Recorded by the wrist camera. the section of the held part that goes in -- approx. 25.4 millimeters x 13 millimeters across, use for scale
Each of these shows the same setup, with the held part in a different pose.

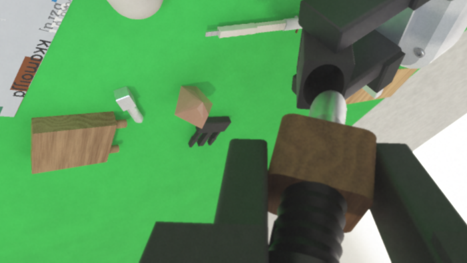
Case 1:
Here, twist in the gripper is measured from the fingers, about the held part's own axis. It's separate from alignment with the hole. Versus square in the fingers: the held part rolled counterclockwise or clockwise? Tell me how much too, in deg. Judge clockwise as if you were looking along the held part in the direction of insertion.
0 deg
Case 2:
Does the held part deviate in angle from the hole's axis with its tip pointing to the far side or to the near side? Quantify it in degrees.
far side, 2 deg
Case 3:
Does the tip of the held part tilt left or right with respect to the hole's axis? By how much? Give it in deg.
right, 11 deg
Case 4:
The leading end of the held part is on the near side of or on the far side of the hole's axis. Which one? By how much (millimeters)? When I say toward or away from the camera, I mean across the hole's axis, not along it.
far side, 2.6 mm
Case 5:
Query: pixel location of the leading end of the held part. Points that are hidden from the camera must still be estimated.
(327, 110)
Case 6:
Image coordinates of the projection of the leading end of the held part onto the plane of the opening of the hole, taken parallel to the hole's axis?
(326, 91)
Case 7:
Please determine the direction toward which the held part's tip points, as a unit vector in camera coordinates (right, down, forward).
[0.26, -0.76, 0.60]
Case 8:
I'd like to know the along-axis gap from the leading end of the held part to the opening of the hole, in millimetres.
8.5 mm

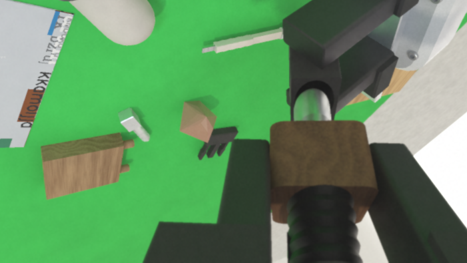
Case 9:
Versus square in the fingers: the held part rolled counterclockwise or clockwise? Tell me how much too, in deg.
counterclockwise, 4 deg
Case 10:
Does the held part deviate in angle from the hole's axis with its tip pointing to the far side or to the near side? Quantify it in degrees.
0 deg
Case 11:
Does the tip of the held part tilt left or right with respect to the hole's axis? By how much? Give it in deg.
0 deg
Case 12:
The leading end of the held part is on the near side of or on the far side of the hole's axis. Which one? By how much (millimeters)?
near side, 1.6 mm
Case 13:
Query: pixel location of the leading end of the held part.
(311, 108)
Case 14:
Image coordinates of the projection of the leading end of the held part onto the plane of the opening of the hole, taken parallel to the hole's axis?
(310, 100)
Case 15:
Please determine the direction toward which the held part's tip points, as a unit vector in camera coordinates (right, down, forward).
[0.03, -0.78, 0.62]
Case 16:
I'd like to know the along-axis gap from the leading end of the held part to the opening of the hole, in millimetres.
3.4 mm

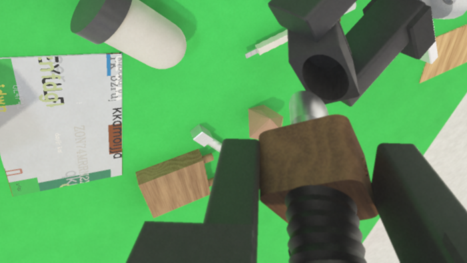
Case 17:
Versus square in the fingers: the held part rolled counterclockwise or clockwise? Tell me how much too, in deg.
counterclockwise, 25 deg
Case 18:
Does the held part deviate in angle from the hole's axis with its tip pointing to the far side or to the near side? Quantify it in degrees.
far side, 1 deg
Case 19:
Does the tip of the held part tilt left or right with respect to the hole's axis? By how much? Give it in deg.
left, 3 deg
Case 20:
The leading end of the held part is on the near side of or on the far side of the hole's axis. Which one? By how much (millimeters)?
far side, 9.7 mm
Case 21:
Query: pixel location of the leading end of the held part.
(308, 109)
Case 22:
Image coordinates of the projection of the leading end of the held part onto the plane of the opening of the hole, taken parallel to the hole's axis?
(308, 96)
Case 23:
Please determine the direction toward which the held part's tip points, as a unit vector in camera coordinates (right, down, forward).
[-0.01, -0.77, 0.64]
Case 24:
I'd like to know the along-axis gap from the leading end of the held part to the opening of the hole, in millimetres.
5.6 mm

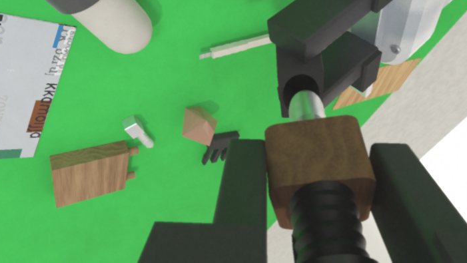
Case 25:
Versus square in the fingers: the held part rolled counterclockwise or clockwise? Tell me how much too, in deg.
counterclockwise, 10 deg
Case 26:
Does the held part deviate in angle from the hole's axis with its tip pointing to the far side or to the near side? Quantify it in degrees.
far side, 2 deg
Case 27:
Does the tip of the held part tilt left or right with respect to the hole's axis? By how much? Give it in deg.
left, 3 deg
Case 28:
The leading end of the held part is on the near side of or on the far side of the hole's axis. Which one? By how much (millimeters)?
near side, 5.3 mm
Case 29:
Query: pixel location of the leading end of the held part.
(305, 110)
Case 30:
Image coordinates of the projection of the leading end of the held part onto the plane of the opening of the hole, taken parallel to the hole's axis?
(303, 87)
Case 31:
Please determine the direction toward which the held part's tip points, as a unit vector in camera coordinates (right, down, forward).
[-0.04, -0.74, 0.67]
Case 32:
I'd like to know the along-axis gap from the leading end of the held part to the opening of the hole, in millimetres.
11.0 mm

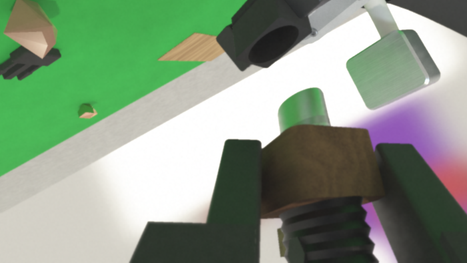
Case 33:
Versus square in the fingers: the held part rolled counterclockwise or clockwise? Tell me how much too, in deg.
clockwise, 24 deg
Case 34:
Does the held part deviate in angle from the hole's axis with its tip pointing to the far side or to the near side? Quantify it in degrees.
near side, 1 deg
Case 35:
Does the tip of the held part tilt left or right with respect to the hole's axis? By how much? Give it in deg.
right, 2 deg
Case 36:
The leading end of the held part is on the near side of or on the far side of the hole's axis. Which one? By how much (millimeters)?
near side, 1.4 mm
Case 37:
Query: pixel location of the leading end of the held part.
(298, 102)
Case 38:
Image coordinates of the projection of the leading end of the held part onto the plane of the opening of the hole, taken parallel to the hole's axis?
(285, 40)
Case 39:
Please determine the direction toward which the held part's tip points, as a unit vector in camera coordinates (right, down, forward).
[-0.10, -0.87, 0.48]
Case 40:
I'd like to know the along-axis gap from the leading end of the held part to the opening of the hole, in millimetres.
28.1 mm

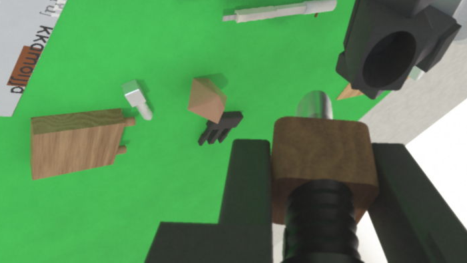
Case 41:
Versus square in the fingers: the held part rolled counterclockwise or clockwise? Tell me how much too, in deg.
clockwise, 1 deg
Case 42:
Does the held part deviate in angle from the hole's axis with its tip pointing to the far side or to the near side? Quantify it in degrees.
far side, 5 deg
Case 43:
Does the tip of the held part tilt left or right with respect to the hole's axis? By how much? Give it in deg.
right, 1 deg
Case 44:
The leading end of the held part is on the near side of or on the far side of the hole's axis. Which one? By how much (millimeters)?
far side, 16.5 mm
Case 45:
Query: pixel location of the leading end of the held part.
(313, 111)
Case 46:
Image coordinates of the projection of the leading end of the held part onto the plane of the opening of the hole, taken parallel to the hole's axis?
(312, 103)
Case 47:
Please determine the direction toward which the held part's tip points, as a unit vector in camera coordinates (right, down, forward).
[0.08, -0.74, 0.67]
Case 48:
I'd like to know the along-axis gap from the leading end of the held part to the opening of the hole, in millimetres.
3.7 mm

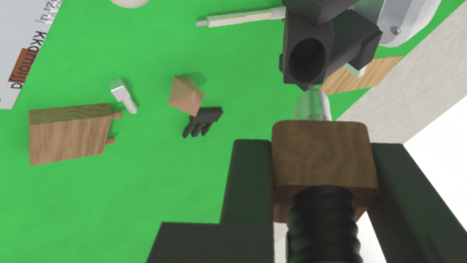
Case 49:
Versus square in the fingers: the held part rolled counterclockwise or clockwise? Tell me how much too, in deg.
0 deg
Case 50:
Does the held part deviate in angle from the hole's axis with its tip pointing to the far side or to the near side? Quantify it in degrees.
0 deg
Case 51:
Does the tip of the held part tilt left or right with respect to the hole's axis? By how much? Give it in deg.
0 deg
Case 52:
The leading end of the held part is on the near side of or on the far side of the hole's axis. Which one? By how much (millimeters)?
0.0 mm
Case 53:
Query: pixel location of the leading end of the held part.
(310, 108)
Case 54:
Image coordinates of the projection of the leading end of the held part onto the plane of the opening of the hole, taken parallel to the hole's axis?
(306, 61)
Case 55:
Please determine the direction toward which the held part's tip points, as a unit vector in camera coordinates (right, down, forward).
[0.03, -0.78, 0.62]
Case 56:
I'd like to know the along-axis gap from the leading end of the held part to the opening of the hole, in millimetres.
23.1 mm

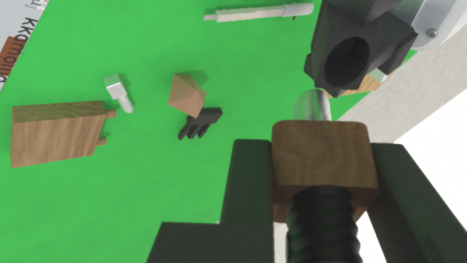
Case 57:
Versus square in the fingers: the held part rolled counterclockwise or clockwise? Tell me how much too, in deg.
0 deg
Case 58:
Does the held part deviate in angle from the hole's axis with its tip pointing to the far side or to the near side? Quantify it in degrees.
0 deg
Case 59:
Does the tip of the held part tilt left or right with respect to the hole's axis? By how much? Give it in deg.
0 deg
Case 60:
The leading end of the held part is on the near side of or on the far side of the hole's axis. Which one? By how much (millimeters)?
far side, 9.2 mm
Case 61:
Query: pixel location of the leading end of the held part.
(310, 108)
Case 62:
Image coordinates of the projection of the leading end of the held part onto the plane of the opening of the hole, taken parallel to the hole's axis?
(308, 84)
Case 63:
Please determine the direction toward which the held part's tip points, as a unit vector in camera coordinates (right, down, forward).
[0.03, -0.78, 0.62]
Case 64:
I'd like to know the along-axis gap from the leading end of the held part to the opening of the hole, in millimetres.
11.2 mm
